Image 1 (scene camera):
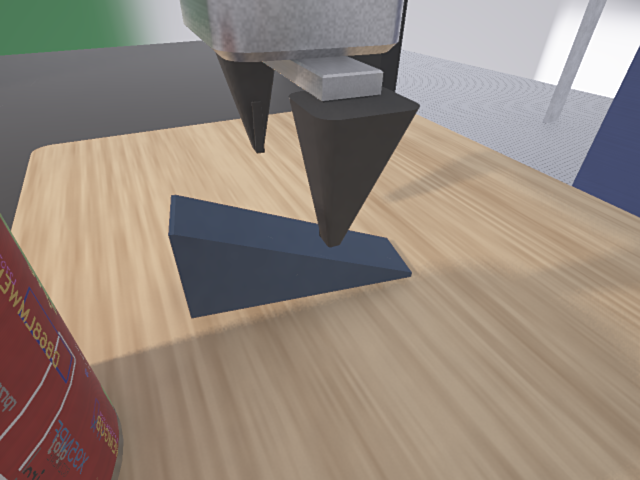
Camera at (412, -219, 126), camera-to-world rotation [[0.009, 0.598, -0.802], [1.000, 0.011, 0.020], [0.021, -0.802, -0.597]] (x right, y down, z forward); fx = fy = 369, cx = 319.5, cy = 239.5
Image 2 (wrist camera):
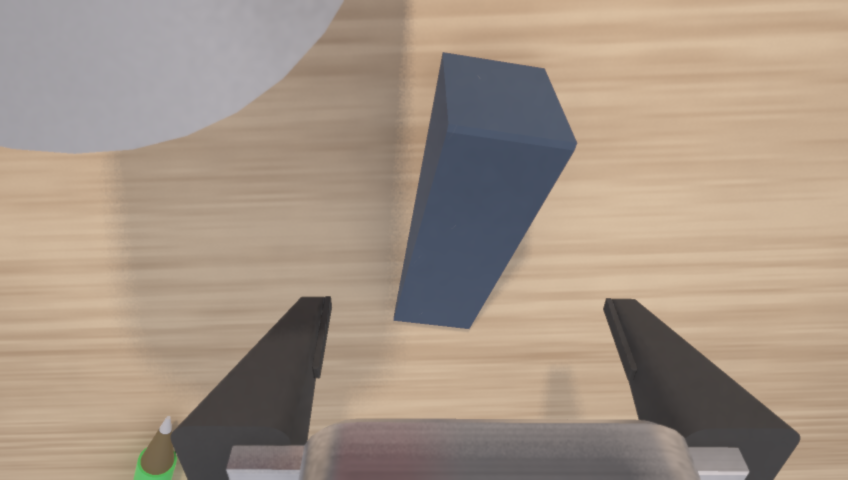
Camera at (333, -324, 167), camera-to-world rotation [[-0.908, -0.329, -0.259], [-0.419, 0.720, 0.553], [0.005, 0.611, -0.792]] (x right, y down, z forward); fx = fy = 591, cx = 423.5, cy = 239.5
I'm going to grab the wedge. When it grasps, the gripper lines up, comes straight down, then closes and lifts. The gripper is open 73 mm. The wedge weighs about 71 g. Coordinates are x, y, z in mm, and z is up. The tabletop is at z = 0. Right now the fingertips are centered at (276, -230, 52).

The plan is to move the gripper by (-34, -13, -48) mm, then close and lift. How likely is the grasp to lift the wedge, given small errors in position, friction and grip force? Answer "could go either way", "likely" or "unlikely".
unlikely

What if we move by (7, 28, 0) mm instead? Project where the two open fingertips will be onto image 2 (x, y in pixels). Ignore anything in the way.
(276, 357) and (528, 358)

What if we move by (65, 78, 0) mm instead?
(50, 403) and (285, 404)

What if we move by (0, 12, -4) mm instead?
(319, 319) and (575, 321)
